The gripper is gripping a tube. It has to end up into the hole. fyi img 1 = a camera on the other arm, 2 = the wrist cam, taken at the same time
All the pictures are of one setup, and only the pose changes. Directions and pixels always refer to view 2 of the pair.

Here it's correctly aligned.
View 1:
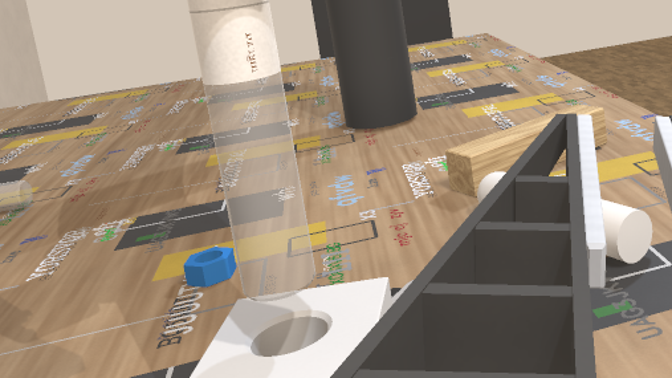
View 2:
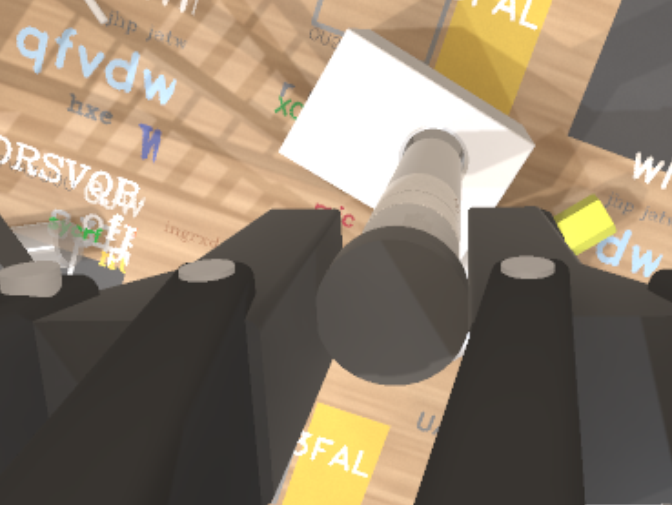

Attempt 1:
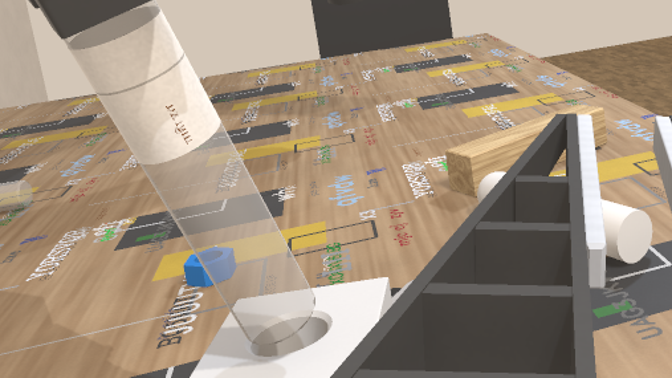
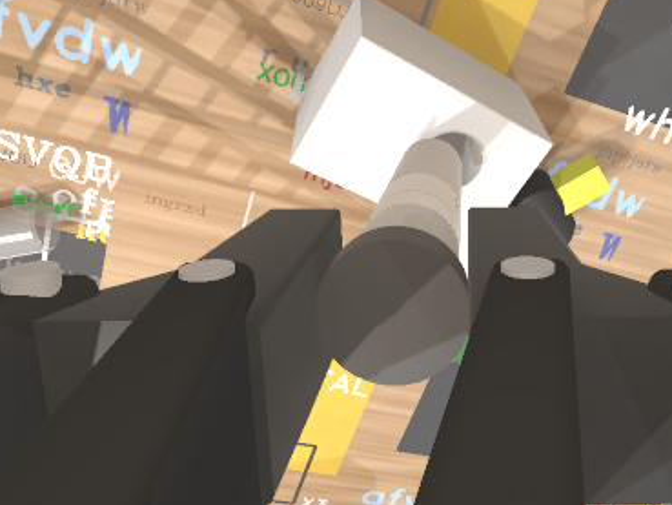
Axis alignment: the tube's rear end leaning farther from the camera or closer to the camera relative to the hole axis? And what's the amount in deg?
19 degrees closer

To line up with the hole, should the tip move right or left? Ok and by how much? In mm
5 mm right

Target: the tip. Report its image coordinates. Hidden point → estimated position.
[431, 168]

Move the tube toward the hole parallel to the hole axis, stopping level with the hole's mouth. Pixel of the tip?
[428, 156]

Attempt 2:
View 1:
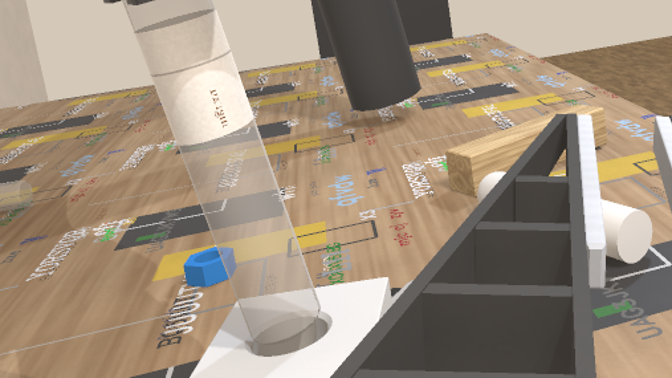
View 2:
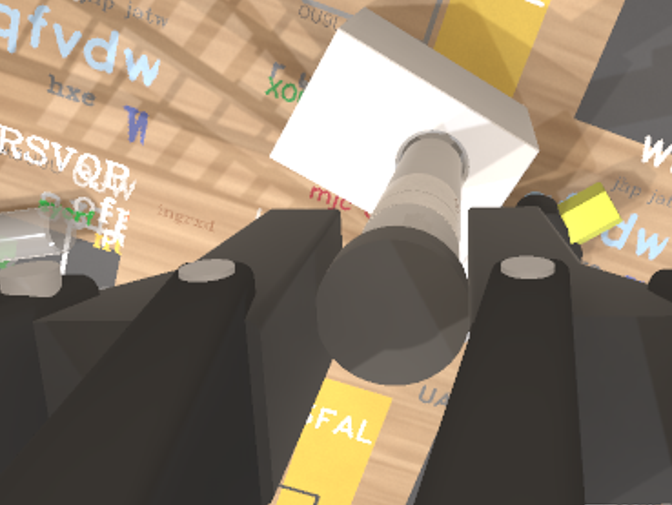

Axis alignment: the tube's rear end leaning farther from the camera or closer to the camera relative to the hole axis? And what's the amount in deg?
8 degrees closer

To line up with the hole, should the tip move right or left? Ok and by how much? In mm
0 mm

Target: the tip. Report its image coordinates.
[431, 168]

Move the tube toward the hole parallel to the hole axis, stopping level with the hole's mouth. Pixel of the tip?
[431, 165]

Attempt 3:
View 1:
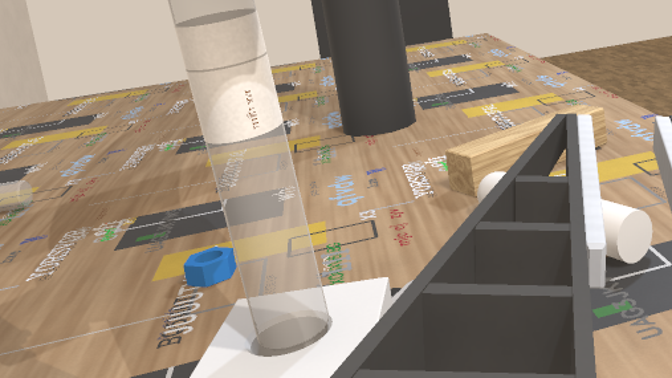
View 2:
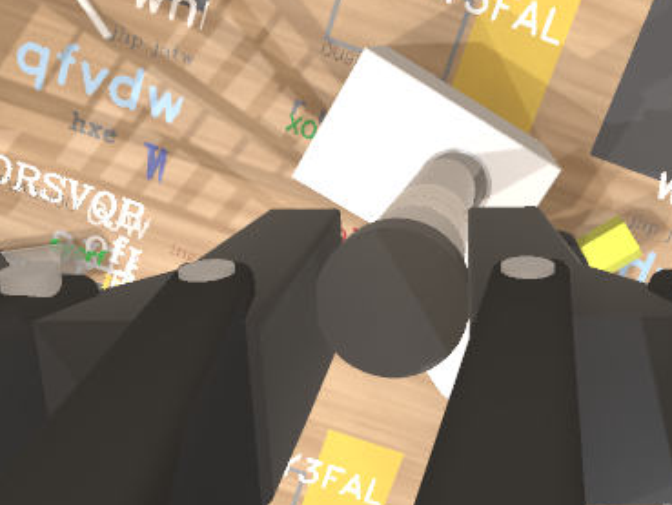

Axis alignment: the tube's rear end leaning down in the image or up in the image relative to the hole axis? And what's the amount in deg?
4 degrees up

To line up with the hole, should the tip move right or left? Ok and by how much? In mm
2 mm right

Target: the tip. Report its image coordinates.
[444, 188]

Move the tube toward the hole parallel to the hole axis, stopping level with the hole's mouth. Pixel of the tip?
[444, 187]

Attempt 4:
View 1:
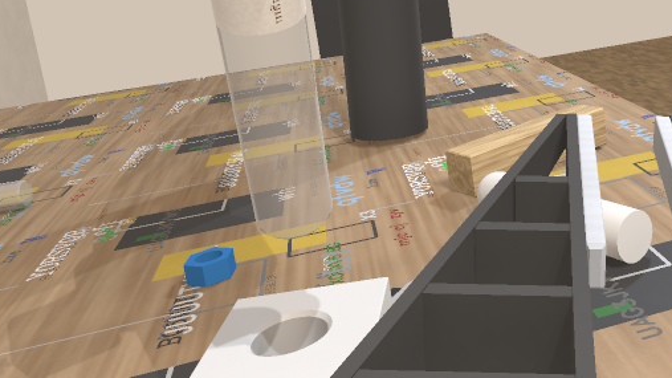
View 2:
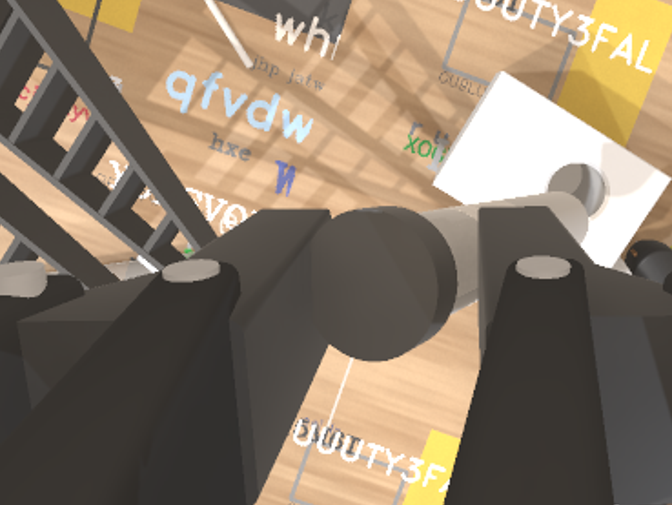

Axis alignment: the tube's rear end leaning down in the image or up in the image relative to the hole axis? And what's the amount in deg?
6 degrees up

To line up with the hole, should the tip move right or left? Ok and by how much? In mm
8 mm right

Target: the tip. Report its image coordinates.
[558, 222]

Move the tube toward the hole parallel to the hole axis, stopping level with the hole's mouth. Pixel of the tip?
[545, 203]

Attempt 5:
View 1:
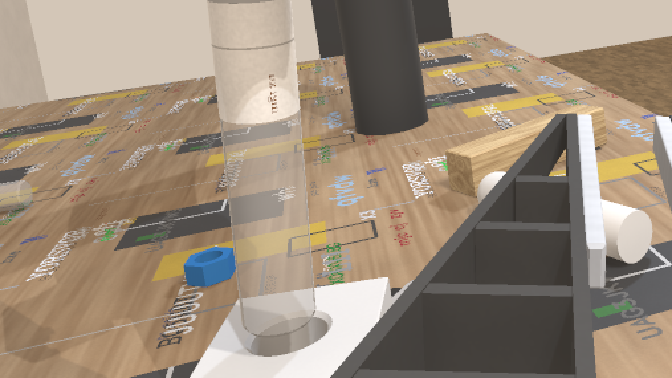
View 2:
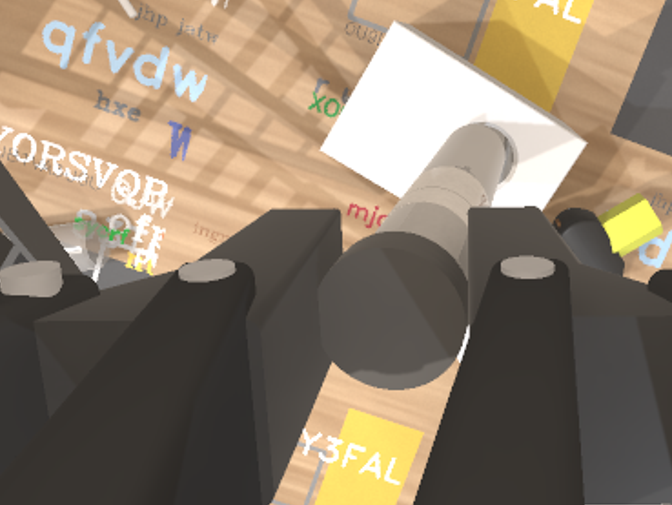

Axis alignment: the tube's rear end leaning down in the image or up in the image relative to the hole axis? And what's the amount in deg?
3 degrees down

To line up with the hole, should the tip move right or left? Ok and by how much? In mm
2 mm right

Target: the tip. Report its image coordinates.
[474, 154]

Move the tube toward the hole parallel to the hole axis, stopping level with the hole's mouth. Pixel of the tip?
[474, 151]
